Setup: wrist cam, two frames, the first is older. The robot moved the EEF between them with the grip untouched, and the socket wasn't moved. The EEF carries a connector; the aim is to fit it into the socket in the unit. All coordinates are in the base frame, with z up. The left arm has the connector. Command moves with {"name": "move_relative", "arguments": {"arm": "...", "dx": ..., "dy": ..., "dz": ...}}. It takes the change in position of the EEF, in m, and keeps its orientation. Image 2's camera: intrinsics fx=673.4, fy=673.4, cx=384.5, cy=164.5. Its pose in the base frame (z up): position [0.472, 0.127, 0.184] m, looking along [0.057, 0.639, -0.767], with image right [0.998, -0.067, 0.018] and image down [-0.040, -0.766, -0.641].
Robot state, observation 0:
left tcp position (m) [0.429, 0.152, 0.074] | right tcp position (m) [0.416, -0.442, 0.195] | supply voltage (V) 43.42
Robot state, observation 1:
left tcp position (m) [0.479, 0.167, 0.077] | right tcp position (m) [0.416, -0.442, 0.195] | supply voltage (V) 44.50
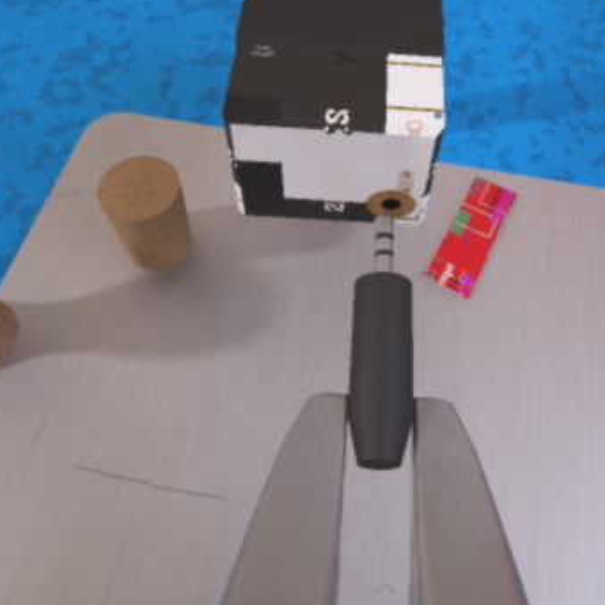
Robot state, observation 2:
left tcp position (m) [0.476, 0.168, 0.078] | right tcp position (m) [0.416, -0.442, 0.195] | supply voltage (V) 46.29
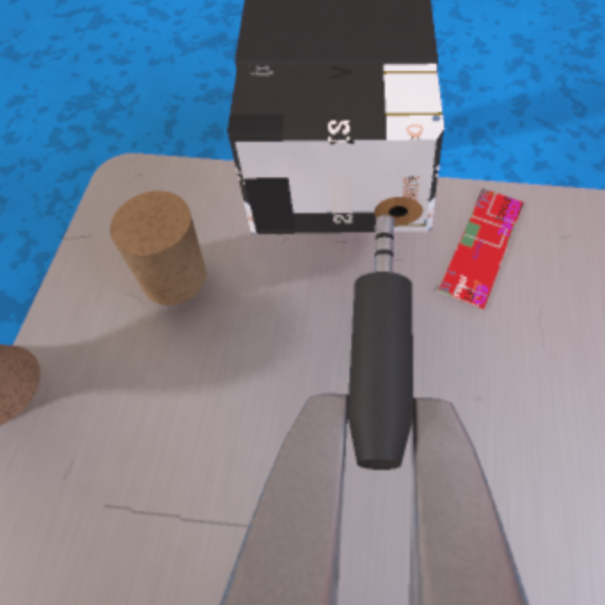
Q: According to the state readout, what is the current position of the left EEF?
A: [0.476, 0.168, 0.078]
